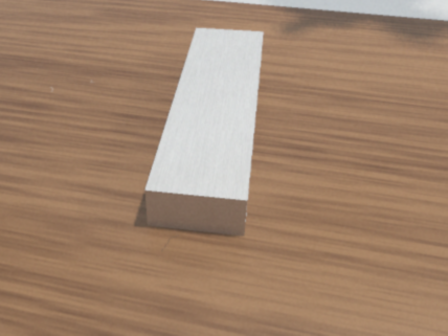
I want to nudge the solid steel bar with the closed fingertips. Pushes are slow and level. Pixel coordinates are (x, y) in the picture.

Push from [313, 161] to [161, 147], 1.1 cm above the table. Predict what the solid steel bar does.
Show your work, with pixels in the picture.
In the picture, it goes mostly left.
The center of mass is at [215, 111].
The push's line passes below the center of mass.
Pushing left, below the center of mass, turns it clockwise.
Answer: It slides, and turns clockwise by about 35° (seen from above).
